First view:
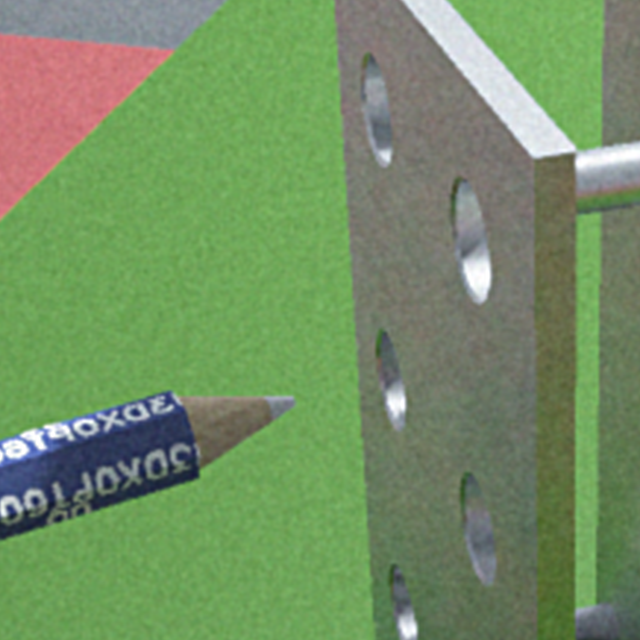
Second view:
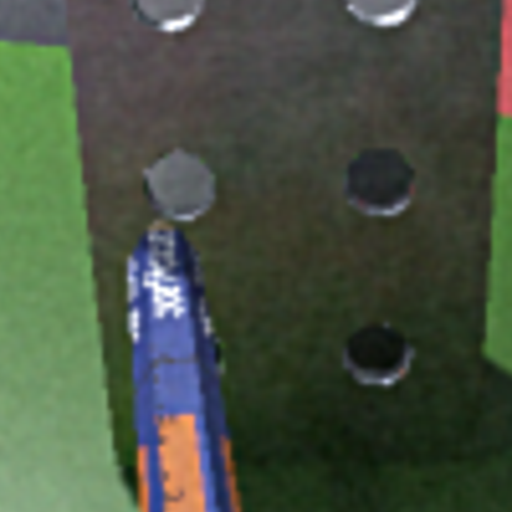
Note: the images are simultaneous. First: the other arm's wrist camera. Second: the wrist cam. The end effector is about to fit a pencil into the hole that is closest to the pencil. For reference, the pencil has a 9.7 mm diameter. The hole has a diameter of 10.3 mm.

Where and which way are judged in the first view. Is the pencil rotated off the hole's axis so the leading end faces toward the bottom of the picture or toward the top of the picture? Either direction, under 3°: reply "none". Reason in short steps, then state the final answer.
Leading end at (294, 401)
20 mm back along its center line: (115, 455)
If it were straight, that would be at (108, 435)
The difference has a component of 21.6 px toward the bottom of the picture
At about 9.68 px/mm, that's 21.6 / 9.68 = 2.2 mm
Its back end leans asin(2.2 / 20) = 6° that way, so its leading end points toward the top of the picture
Answer: Up
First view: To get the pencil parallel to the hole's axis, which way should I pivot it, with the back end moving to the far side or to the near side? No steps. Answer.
Far side
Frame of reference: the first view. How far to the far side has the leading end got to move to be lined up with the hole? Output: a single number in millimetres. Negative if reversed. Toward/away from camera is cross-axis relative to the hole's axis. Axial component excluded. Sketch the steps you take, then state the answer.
The first view: leading end at (294, 401), hole at (390, 380)
The second view: leading end at (160, 221), hole at (179, 185)
Let g be the gap along the axis, d the offset away from the first view's camera, and s the offset downward in the first view
s ≈ 0.4 mm
In the first view it looks 10.5 mm out along the axis: 0.98 g + 0.22 d = 10.5
In the second view it looks -1.5 mm across the axis (right is positive): -0.68 d + 0.73 s = -1.5
Solving: g = 10.1 mm, d = 2.6 mm
Answer: -2.6
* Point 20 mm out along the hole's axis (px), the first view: (206, 413)
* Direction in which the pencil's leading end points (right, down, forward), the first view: [0.91, -0.32, 0.28]
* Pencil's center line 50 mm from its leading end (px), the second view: (179, 405)
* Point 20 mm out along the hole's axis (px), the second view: (167, 235)
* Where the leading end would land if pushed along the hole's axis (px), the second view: (166, 196)
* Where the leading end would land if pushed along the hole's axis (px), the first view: (385, 384)
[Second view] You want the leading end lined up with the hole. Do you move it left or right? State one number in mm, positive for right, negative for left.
1.5
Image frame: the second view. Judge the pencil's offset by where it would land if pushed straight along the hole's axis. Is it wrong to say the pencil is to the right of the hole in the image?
Yes
